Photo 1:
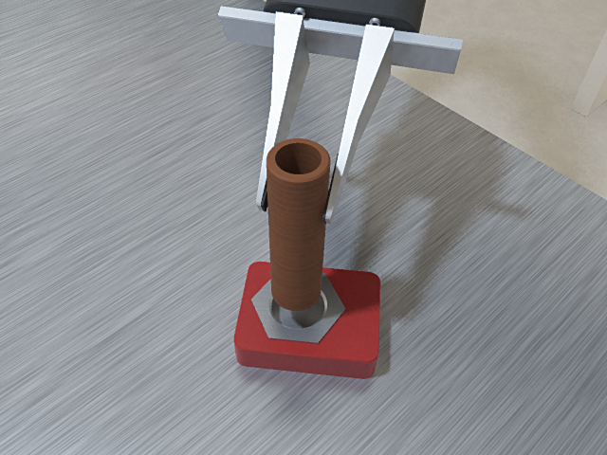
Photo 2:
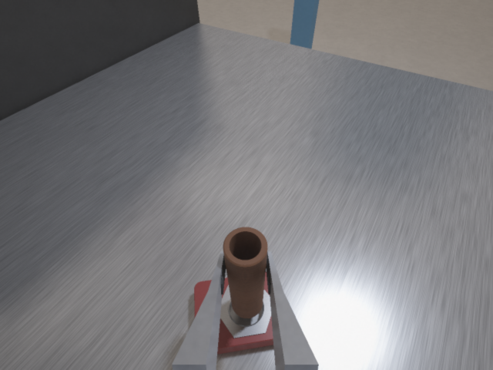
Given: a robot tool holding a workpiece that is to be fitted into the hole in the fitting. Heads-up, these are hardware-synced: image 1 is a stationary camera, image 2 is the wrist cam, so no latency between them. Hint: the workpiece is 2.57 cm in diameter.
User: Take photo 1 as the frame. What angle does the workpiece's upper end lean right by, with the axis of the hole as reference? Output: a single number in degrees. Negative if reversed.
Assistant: 0

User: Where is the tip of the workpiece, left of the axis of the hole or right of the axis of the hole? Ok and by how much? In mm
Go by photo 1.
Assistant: 1.1 mm left

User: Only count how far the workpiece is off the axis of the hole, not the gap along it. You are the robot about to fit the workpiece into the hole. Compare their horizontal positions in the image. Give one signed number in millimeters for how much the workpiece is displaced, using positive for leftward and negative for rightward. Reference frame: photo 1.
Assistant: +1.1 mm
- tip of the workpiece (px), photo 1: [296, 289]
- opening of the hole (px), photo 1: [298, 304]
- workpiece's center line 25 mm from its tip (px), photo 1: [296, 260]
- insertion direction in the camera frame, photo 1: [-0.02, 0.65, 0.76]
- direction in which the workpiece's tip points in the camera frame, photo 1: [-0.02, 0.65, 0.76]
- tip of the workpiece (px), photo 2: [247, 301]
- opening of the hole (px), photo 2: [245, 307]
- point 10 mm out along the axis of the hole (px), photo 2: [245, 303]
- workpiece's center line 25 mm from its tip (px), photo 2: [246, 290]
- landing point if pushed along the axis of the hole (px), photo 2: [247, 307]
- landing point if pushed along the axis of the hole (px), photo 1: [295, 303]
